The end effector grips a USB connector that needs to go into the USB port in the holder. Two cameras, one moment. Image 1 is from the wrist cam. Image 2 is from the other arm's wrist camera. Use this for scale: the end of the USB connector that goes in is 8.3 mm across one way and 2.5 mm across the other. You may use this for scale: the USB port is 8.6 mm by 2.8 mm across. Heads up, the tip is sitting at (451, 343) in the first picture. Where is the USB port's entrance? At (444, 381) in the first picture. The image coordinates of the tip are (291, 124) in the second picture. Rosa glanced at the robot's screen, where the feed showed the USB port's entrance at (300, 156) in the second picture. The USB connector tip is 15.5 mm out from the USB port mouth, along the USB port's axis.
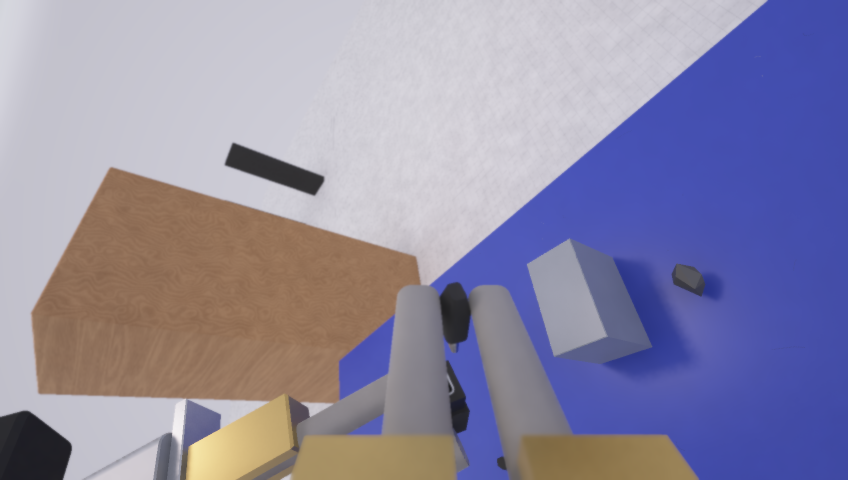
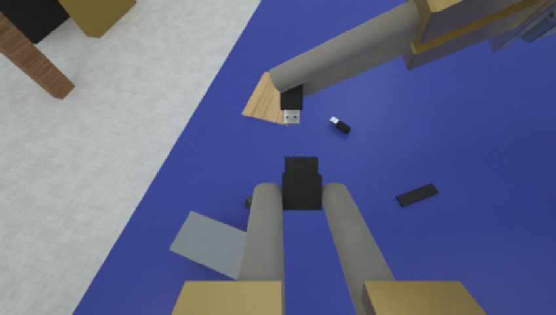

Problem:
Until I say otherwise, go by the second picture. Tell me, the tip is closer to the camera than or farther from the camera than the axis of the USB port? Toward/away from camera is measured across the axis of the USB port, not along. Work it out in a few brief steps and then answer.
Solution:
The second picture: tip at (291, 124), USB port at (300, 156)
The first picture: tip at (451, 343), USB port at (444, 381)
Let g be the gap along the axis, d the offset away from the second picture's camera, and s the offset to the right in the second picture
s ≈ -4.5 mm
In the second picture it looks 15.6 mm out along the axis: 1.0 g + 0.03 d = 15.6
In the first picture it looks 1.0 mm across the axis (right is positive): 0.91 d + 0.41 s = 1.0
Solving: g = 15.5 mm, d = 3.1 mm
Answer: farther
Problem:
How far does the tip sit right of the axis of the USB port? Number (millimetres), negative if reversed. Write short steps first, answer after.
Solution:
Tip at (291, 124), USB port at (300, 156)
Gap along the axis ≈ 15.5 mm
Pushed straight in, it lands at (291, 156)
Its miss has a component of 9.5 px left
Scale that way ≈ 2.1 px/mm
Offset = 9.5 / 2.1 = 4.5 mm
Answer: -4.5
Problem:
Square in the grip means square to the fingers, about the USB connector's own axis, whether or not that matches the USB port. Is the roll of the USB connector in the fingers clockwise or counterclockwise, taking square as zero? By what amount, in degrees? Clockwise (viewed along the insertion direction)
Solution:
counterclockwise, 17°
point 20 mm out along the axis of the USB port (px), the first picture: (447, 348)
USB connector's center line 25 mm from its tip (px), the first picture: (456, 292)
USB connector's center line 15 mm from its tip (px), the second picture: (291, 93)
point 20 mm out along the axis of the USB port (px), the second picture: (300, 113)
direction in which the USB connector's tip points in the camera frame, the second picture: [0.00, 1.00, 0.03]
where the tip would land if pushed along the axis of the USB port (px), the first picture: (448, 368)
